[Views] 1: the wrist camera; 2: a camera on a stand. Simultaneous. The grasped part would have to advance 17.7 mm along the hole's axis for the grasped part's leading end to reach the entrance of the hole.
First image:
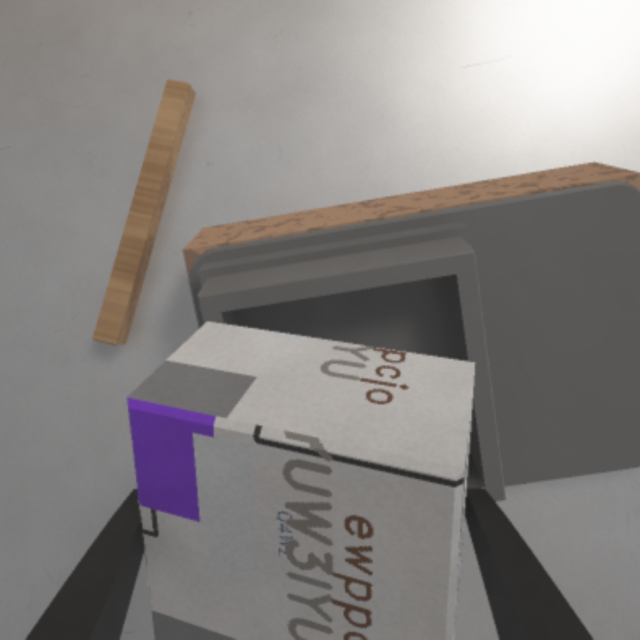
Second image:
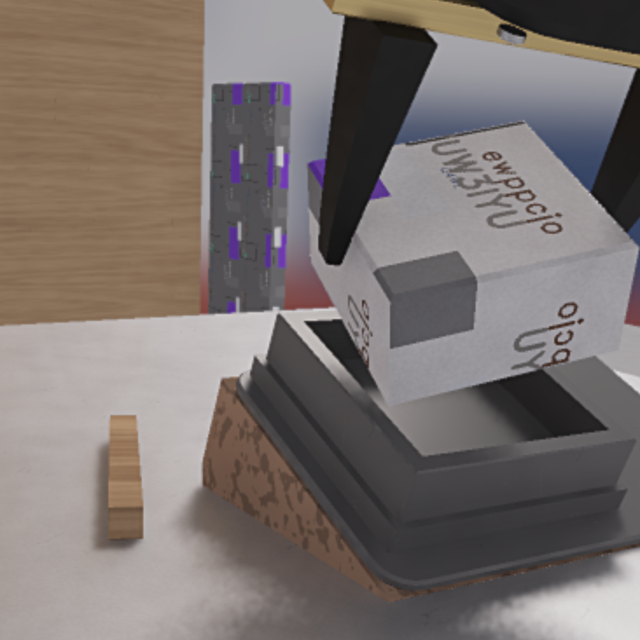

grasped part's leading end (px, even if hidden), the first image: [333, 454]
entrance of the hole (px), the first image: [356, 401]
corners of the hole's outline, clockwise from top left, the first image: [221, 312], [456, 274], [485, 487], [265, 518]
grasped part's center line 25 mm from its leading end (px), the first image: [286, 564]
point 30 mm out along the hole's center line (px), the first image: [368, 495]
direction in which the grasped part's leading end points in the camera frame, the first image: [0.32, -0.26, 0.91]
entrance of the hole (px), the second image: [454, 374]
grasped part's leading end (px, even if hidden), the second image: [457, 307]
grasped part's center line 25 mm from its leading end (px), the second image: [463, 208]
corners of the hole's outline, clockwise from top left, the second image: [303, 321], [478, 310], [609, 429], [423, 456]
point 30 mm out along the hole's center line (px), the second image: [496, 256]
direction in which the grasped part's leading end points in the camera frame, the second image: [0.02, 0.73, 0.68]
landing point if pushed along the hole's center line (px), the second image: [433, 376]
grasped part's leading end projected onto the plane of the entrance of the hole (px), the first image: [331, 404]
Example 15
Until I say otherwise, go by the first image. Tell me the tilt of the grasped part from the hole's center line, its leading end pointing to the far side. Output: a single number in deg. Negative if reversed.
-4
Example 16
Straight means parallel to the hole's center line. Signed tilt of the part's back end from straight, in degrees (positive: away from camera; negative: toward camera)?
+4°
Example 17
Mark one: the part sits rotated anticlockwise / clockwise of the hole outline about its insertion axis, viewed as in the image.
clockwise
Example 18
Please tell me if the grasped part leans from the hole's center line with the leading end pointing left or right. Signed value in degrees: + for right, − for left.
18
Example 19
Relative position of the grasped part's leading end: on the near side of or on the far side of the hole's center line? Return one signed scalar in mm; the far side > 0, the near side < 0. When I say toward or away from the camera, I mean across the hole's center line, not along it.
0.3
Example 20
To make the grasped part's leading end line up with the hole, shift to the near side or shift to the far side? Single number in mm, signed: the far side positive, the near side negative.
-0.3
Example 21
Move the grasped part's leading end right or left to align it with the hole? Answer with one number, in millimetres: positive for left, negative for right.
-5.7
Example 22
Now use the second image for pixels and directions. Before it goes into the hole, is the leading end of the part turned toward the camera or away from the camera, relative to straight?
away
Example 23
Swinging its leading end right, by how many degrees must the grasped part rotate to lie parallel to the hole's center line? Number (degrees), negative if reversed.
-12
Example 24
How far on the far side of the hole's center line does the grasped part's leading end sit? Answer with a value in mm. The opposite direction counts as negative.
-3.8
